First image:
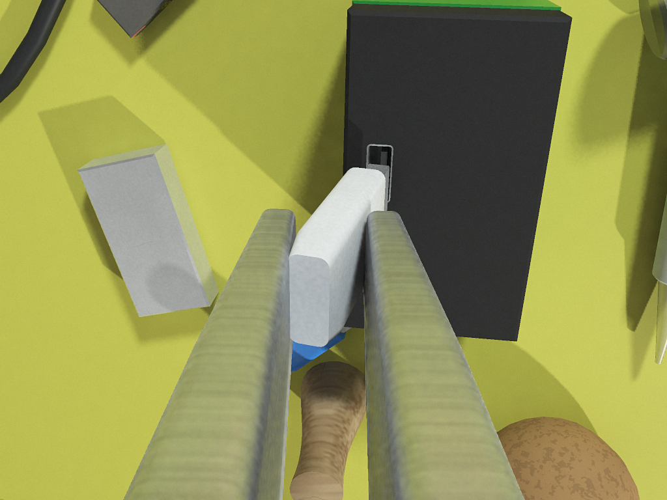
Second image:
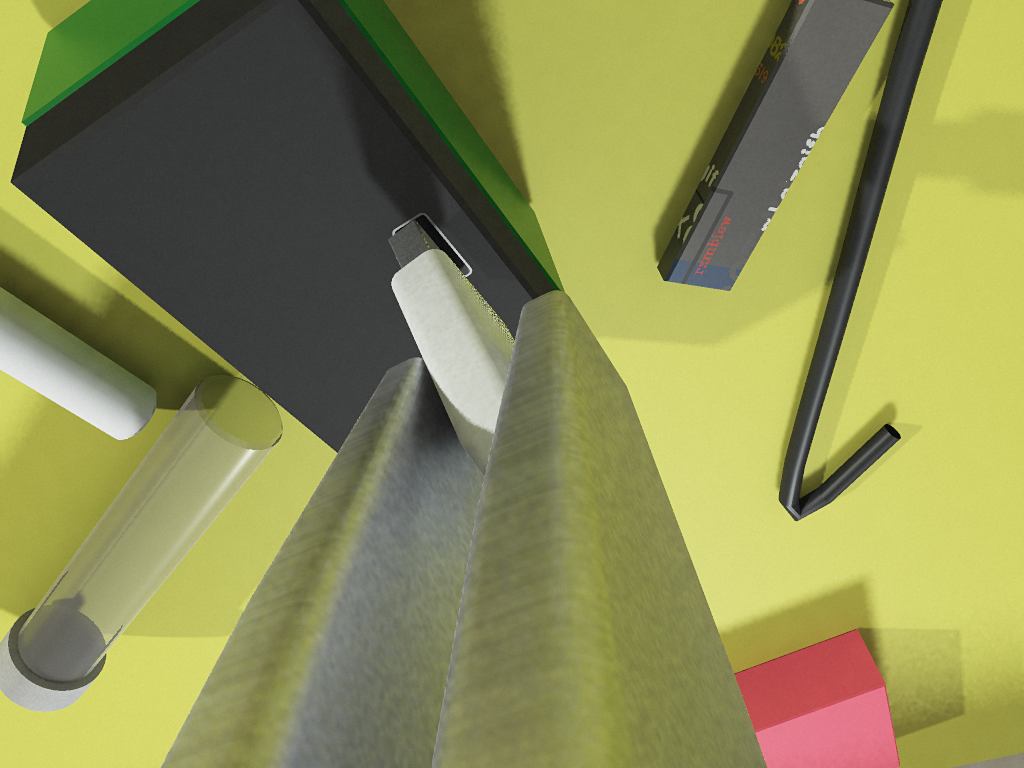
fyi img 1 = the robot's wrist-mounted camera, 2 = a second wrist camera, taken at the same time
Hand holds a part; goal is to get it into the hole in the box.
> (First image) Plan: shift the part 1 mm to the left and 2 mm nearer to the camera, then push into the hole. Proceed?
Not yet. Swing the part's back end 9 deg to the right, pivoting on its leading end. Then make that move, and push it straight in.
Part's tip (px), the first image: (377, 191)
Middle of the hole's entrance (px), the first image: (378, 174)
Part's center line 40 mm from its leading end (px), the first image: (323, 278)
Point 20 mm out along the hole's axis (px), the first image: (371, 209)
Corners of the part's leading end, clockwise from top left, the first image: (368, 163), (389, 165), (386, 218), (366, 216)
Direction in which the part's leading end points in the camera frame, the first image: [0.28, -0.42, 0.86]
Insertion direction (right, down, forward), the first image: [0.13, -0.43, 0.89]
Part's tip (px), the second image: (425, 257)
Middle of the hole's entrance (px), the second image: (433, 252)
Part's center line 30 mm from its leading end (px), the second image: (494, 393)
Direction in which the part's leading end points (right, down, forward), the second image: [-0.32, -0.60, 0.73]
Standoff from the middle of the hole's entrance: 4 mm
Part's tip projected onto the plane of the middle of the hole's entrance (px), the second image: (422, 241)
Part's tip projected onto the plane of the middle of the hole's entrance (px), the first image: (379, 185)
